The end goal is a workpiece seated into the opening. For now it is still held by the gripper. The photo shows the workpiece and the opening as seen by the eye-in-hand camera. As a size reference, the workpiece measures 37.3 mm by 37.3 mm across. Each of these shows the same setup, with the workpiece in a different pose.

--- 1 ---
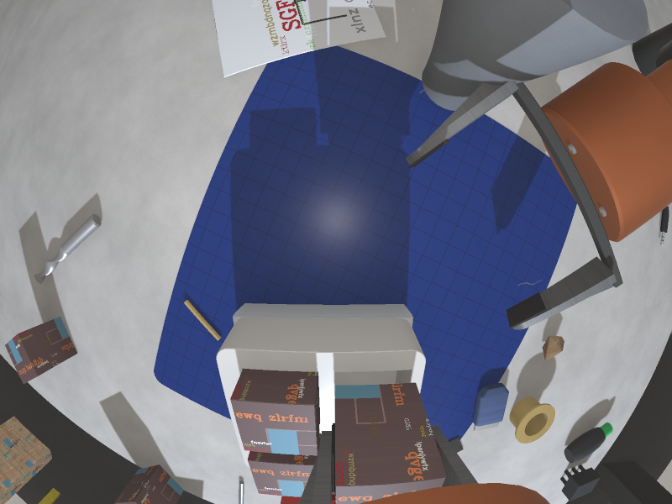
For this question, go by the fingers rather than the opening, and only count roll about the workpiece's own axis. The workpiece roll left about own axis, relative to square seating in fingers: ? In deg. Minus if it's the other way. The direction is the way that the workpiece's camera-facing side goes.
0
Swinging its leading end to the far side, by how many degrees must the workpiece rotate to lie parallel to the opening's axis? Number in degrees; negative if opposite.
0
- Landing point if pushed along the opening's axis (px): (371, 399)

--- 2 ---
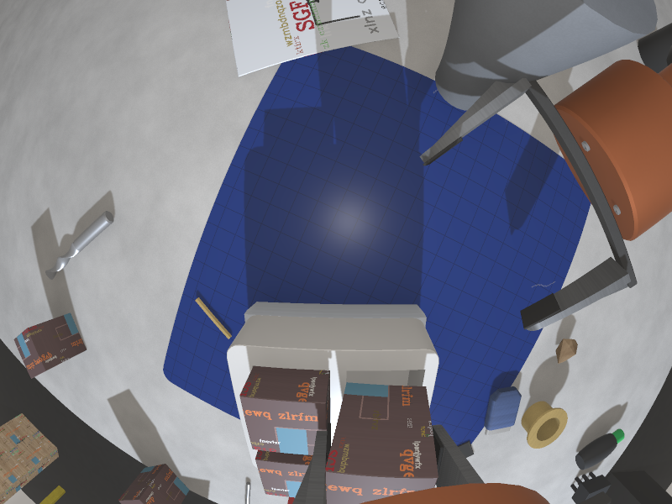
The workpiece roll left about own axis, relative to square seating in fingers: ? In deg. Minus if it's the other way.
0
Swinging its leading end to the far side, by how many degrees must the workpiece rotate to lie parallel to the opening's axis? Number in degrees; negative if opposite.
-4
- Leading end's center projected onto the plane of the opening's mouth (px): (382, 404)

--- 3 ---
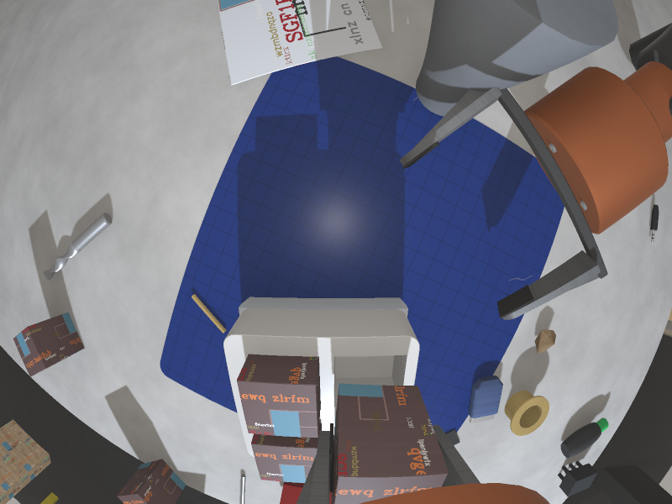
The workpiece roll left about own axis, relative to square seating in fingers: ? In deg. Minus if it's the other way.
-4
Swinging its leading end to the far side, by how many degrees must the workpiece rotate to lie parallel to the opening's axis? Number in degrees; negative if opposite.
-3
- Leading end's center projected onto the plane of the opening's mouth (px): (369, 387)

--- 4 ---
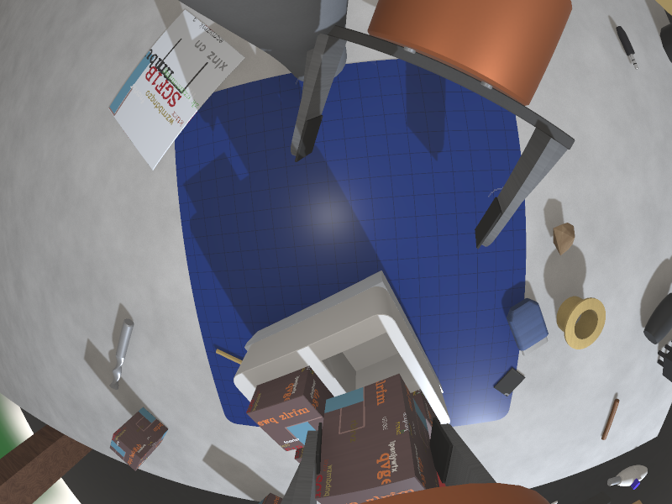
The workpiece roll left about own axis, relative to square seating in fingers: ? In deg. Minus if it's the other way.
28
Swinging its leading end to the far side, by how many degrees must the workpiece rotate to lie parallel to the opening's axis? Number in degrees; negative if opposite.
0
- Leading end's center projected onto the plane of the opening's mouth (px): (375, 379)

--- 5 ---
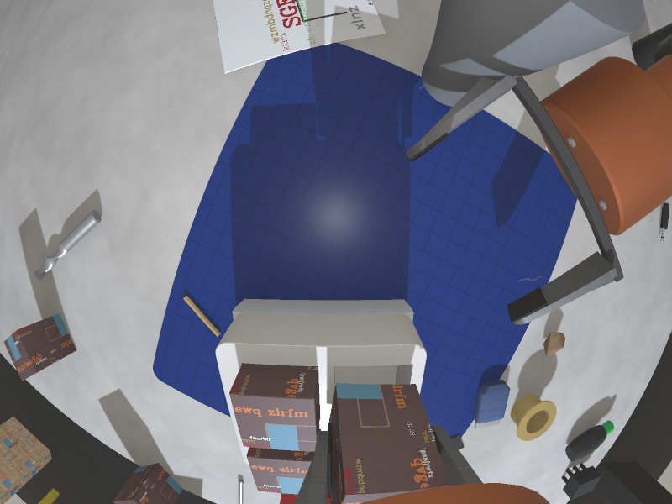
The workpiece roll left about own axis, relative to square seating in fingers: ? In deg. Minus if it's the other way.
-7
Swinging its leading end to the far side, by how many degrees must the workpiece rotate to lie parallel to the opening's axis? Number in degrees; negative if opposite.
6
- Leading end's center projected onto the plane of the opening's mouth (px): (367, 396)

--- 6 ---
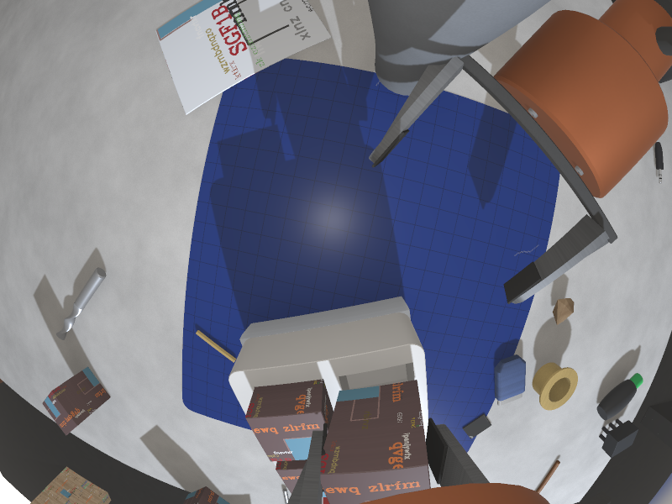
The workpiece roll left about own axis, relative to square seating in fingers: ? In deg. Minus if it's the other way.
13
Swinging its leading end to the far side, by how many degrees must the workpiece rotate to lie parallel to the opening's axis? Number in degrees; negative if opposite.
-10
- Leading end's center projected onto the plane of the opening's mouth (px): (380, 395)
